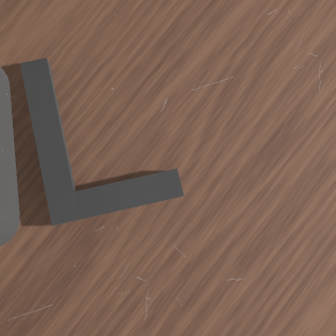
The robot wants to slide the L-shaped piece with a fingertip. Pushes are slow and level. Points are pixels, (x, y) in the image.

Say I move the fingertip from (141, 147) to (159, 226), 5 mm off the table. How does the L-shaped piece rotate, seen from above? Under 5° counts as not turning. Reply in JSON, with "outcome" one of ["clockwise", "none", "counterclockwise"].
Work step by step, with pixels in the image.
In the image, it goes mostly down.
The center of mass is at (80, 161).
The push's line passes right of the center of mass.
Pushing down, right of the center of mass, turns it clockwise.
Answer: {"outcome": "clockwise"}
